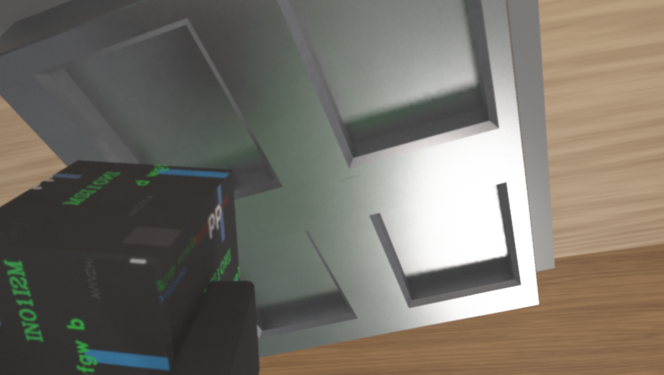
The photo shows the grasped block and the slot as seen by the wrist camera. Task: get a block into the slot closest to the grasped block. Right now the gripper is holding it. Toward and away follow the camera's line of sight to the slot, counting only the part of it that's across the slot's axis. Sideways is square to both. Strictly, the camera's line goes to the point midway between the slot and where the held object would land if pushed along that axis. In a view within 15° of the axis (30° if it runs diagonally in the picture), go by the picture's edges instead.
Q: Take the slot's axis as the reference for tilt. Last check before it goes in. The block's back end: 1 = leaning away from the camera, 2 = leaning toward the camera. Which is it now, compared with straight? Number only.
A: 2
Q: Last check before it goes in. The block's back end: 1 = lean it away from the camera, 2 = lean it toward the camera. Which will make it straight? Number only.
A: 1
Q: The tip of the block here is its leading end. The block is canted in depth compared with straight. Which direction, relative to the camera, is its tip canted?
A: Away from the camera
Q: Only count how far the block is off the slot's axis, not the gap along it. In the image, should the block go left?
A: Yes
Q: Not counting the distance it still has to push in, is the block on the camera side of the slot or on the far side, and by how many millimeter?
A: On the far side, 10.6 mm.
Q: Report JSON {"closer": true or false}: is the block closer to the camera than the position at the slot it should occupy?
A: {"closer": false}
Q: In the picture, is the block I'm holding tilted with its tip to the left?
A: No
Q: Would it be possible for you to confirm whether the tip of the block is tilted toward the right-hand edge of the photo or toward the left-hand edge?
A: It is tilted toward the right-hand edge.
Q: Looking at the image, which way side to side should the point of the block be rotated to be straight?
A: Left
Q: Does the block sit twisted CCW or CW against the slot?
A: It sits twisted 19° CW.
